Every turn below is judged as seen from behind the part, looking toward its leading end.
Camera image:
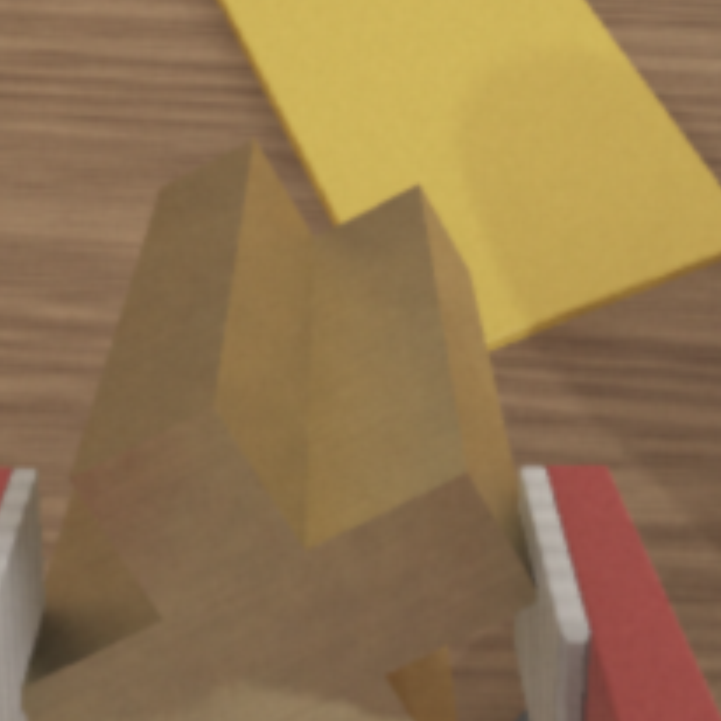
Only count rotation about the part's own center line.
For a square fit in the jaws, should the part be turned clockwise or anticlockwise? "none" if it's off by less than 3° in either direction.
Clockwise
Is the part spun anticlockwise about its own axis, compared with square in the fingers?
Yes
